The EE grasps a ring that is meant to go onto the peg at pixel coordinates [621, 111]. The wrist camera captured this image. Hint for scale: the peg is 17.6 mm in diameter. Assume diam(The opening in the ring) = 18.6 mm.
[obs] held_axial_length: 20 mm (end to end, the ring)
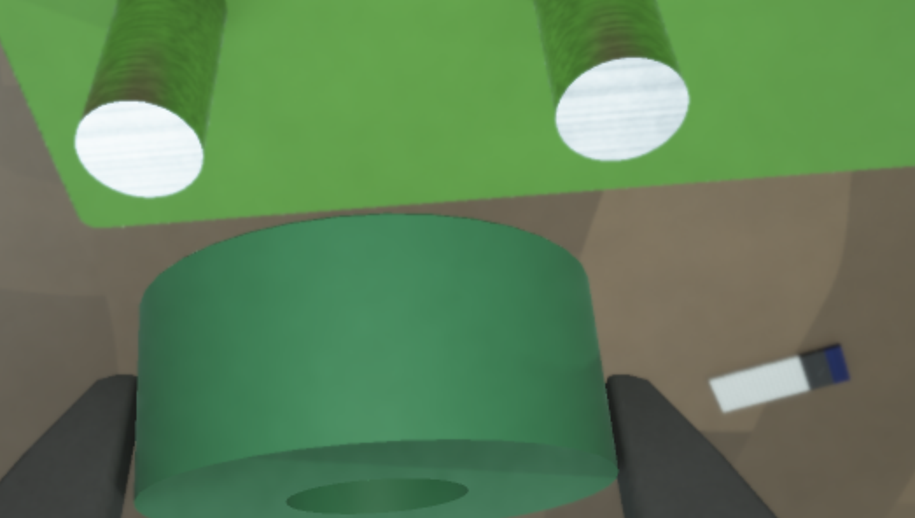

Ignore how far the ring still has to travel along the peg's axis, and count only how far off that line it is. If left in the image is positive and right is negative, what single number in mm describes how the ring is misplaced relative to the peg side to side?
+33.6 mm
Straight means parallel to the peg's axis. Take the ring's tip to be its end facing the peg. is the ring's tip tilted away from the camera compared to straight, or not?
no
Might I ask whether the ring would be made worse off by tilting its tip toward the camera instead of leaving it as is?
Yes
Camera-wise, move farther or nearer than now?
Farther
